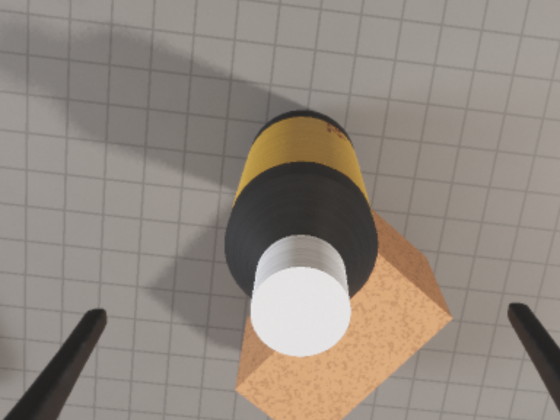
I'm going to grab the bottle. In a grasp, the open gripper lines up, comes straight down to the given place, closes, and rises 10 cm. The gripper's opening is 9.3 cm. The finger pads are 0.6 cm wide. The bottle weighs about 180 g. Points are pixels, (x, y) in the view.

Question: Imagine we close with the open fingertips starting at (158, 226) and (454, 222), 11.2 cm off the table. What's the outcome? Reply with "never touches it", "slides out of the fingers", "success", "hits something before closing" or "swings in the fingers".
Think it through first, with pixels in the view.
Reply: Way in: clear.
The fingers overlap it by 2.6 cm from their tips.
They meet a corner or a slope.
That's too steep for friction to hold.
Answer: slides out of the fingers
